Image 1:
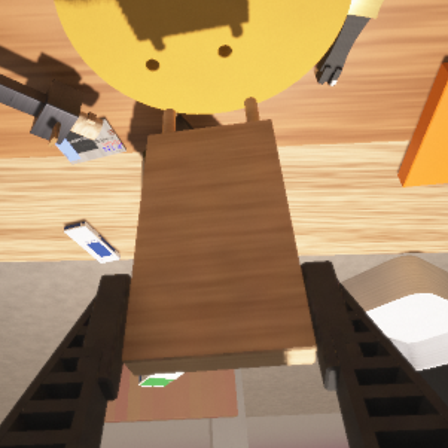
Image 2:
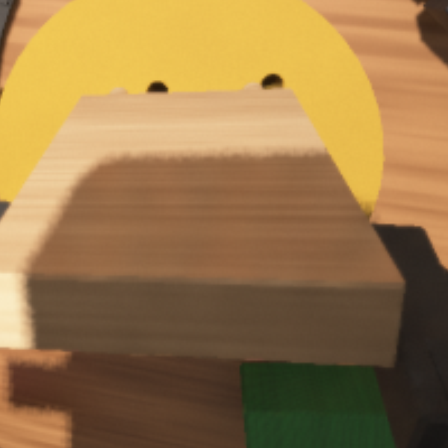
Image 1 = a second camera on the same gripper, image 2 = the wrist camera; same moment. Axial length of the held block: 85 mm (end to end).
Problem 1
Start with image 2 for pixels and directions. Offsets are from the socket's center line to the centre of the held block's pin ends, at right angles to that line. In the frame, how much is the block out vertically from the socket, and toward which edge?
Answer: 3.0 mm, toward the top edge
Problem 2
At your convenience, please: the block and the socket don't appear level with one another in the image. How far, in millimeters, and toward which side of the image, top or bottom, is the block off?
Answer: Toward the top, 3.0 mm
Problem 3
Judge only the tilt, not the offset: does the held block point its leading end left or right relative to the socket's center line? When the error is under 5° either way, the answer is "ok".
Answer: ok
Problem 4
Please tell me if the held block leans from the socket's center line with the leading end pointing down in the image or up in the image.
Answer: up
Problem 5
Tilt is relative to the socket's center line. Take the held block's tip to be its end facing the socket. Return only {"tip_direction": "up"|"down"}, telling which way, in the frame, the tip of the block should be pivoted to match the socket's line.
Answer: {"tip_direction": "down"}
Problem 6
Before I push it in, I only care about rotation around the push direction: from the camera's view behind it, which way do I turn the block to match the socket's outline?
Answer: Counterclockwise
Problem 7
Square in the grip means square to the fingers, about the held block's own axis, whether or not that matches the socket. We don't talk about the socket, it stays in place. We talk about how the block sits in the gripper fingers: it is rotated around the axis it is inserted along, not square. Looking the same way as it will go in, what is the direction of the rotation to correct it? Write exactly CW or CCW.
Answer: CW
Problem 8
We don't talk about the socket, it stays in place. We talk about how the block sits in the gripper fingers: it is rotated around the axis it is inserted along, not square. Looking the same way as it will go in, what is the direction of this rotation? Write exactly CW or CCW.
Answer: CCW
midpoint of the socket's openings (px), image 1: (188, 58)
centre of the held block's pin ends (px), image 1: (209, 106)
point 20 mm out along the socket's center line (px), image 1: (189, 92)
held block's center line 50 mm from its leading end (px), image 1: (214, 225)
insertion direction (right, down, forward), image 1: [-0.05, -0.76, 0.65]
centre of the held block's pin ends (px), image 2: (184, 94)
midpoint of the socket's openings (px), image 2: (213, 88)
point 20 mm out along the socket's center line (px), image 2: (214, 104)
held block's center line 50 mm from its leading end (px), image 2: (179, 180)
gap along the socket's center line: 0.0249 m
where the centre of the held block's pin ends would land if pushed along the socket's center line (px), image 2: (188, 75)
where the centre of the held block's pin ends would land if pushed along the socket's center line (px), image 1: (206, 63)
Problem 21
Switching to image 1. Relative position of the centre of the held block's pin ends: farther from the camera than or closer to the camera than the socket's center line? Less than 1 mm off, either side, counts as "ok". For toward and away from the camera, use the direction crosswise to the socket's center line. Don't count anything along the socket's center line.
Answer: farther
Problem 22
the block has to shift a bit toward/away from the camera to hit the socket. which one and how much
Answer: toward, 2.7 mm
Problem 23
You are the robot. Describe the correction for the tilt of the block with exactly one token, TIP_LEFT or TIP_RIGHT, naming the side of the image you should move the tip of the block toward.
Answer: TIP_LEFT
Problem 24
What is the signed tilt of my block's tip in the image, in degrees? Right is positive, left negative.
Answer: 2°
